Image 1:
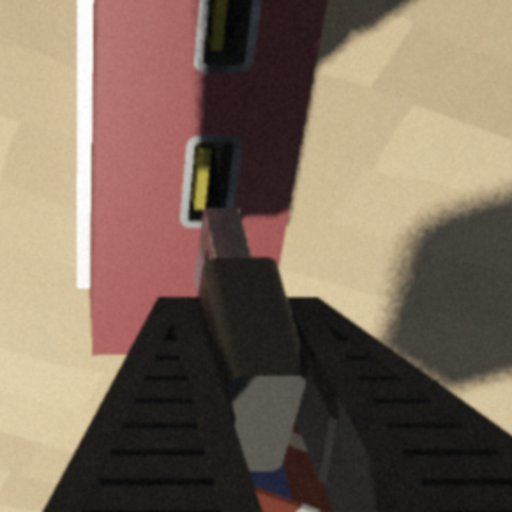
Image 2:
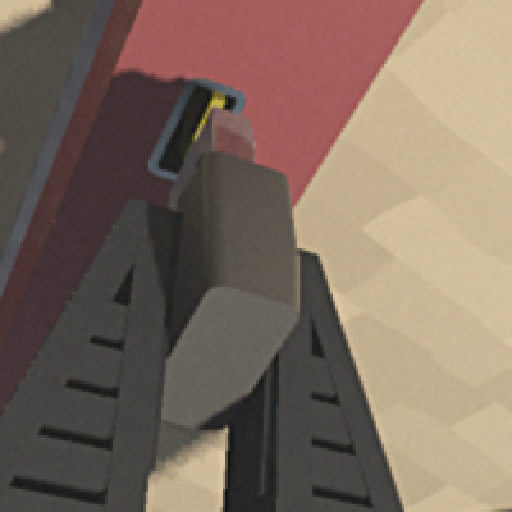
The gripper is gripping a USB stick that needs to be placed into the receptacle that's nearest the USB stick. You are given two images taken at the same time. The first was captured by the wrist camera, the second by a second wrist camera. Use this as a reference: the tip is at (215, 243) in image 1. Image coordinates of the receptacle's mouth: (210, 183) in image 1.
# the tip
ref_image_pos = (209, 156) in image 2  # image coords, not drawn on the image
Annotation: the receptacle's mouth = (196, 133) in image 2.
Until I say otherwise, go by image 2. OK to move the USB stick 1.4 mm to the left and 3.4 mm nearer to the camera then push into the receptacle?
No. That move goes the wrong way. Swing the USB stick's rear end 4° further from the camera, pivoting on its tip. Move the USB stick 1.4 mm to the left and 3.4 mm further from the camera. Then guide it straight in.
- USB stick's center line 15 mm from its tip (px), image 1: (234, 327)
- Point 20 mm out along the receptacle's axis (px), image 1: (231, 278)
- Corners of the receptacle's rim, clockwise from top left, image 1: (194, 142), (234, 141), (224, 221), (187, 221)
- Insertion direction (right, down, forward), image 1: [0.00, -0.65, 0.76]
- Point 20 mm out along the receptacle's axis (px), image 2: (197, 258)
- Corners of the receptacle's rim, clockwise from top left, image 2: (195, 83), (238, 98), (196, 179), (155, 167)
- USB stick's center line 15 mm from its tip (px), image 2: (213, 249)
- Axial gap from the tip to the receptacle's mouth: 8.4 mm
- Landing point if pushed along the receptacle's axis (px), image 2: (208, 108)
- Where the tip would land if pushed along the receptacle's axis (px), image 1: (207, 205)
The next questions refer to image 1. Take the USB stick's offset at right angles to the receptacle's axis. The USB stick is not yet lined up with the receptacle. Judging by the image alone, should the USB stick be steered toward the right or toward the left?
Toward the right
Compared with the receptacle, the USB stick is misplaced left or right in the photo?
Left
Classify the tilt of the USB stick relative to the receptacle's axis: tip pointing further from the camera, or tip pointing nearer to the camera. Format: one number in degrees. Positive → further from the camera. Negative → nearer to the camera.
-4
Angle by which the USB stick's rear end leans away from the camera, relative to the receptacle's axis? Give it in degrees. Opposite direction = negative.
4
